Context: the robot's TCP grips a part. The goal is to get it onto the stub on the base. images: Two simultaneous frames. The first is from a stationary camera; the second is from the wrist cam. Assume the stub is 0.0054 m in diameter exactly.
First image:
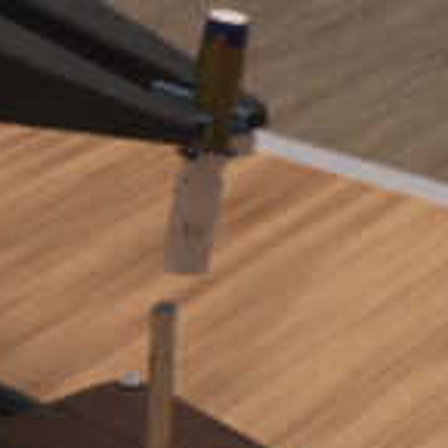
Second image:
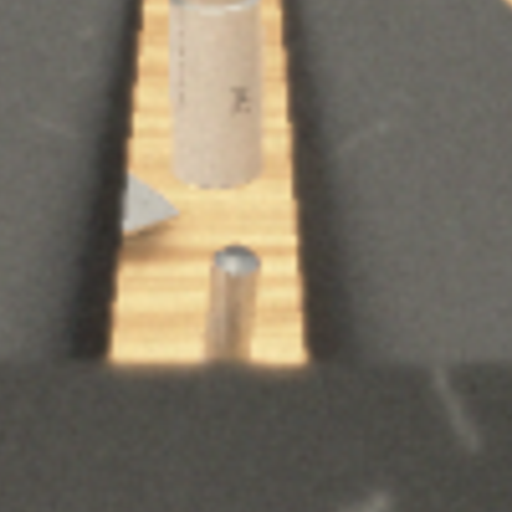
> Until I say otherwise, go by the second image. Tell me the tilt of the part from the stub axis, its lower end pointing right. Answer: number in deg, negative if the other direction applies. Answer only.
7
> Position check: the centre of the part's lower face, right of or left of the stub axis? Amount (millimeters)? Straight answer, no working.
3.2 mm left
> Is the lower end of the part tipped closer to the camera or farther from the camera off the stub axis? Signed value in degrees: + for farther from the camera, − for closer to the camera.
-1
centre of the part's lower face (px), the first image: x=184, y=267
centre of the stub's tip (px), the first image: x=165, y=304
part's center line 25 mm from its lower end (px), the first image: x=204, y=153
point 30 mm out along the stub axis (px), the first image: x=173, y=169
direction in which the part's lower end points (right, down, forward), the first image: [-0.17, 0.98, 0.12]
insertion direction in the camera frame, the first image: [-0.07, 0.98, 0.19]
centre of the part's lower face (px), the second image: x=218, y=170
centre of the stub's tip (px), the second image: x=237, y=250
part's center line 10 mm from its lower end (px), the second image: x=216, y=83
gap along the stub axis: 8.1 mm
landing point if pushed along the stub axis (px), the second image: x=210, y=239
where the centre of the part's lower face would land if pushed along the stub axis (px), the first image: x=182, y=303
